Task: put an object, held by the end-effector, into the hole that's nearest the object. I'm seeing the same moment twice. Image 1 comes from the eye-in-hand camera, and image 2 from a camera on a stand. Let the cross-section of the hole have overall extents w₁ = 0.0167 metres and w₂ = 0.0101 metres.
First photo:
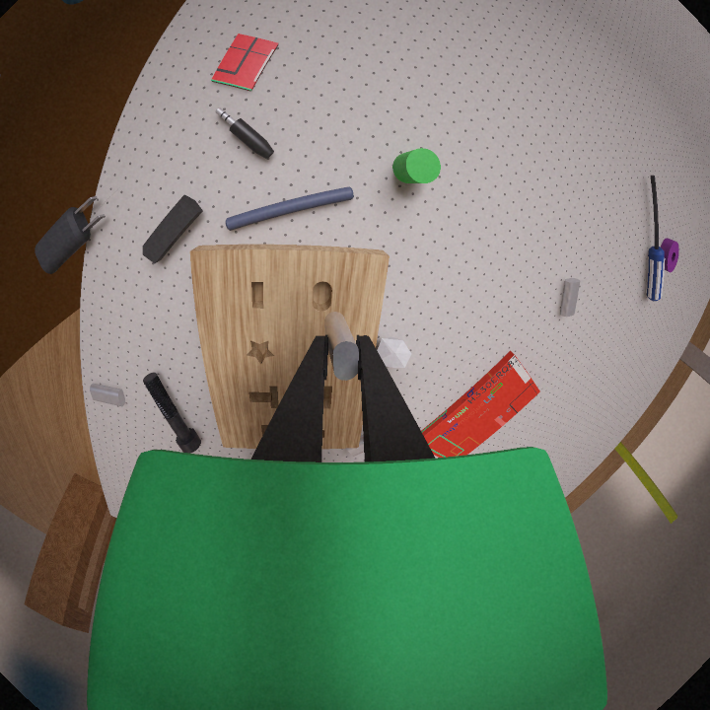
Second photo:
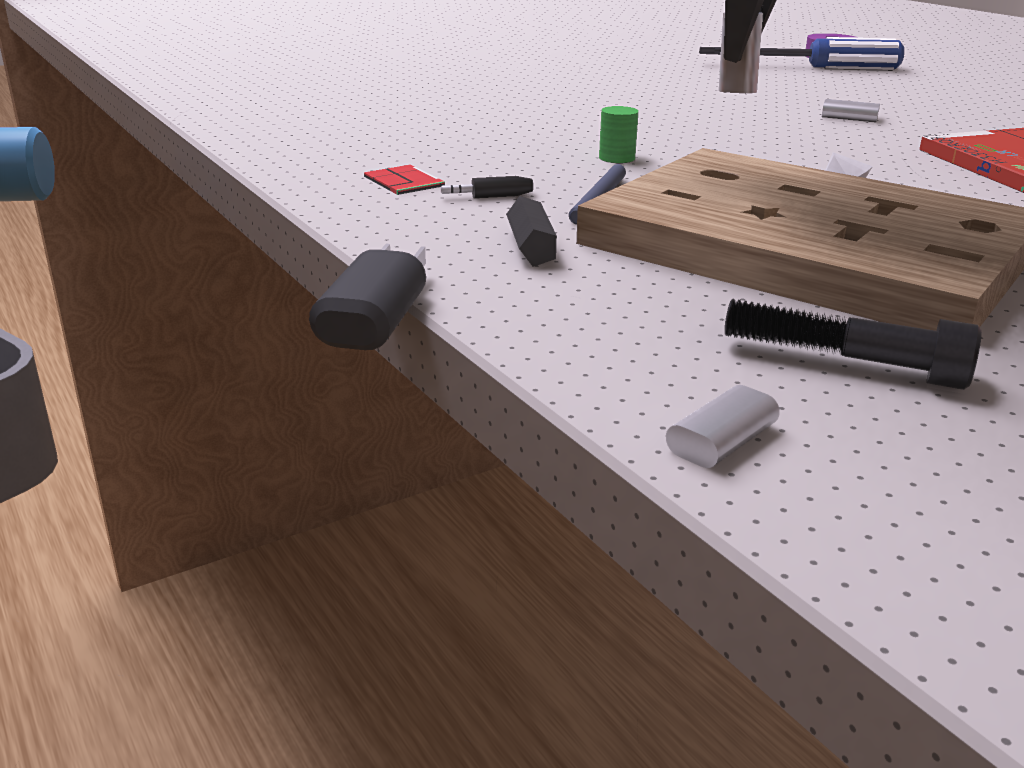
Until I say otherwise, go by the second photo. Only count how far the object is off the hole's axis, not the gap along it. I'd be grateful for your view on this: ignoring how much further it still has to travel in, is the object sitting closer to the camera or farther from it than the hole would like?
farther
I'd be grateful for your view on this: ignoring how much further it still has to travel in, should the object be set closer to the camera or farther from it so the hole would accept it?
closer
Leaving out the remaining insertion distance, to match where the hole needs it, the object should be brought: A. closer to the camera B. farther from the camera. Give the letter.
A
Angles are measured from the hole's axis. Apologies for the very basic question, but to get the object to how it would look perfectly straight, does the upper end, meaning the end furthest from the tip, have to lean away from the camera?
No
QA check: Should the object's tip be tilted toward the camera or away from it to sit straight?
The tip should be tilted 3° away from the camera.
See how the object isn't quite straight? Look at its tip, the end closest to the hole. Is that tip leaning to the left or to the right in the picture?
Right
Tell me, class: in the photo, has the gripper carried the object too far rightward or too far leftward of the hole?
It has carried it too far rightward.
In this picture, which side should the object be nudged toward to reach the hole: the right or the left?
It should be nudged toward the left.
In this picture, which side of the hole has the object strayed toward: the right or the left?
It has strayed toward the right.
